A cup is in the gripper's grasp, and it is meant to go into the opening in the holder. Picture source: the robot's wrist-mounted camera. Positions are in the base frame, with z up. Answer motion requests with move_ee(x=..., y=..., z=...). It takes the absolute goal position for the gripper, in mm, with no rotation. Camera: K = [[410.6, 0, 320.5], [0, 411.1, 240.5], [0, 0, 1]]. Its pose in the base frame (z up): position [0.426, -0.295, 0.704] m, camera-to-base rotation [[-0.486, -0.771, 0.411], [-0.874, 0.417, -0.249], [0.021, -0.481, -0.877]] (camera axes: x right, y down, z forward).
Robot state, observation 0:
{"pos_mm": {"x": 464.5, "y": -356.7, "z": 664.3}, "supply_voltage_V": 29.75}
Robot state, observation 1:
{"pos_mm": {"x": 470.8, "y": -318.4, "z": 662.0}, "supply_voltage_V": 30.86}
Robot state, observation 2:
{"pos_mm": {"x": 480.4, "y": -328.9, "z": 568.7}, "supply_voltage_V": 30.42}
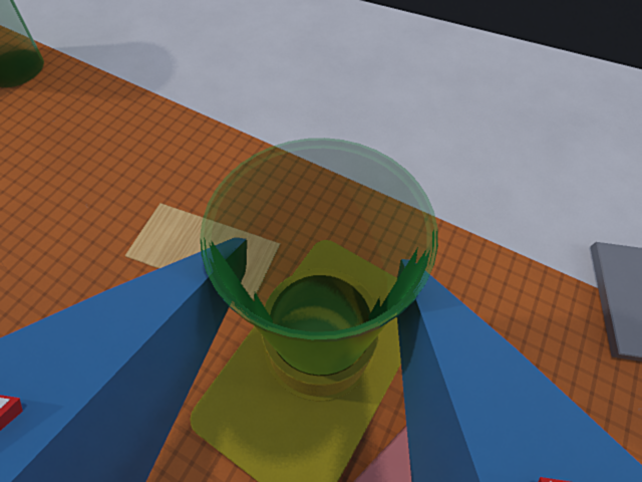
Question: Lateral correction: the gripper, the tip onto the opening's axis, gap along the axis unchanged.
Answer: move_ee(x=482.9, y=-330.4, z=568.7)

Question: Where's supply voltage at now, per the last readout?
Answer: 30.42 V

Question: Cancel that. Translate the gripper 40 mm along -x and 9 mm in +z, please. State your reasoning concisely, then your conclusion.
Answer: Now at {"x": 480.4, "y": -328.9, "z": 568.7}
Move by {"x": -40.0, "y": 0.0, "z": 9.0}
x: 480.4 - 40.0 = 440.4
y: -328.9 + 0.0 = -328.9
z: 568.7 + 9.0 = 577.7
Answer: move_ee(x=440.4, y=-328.9, z=577.7)
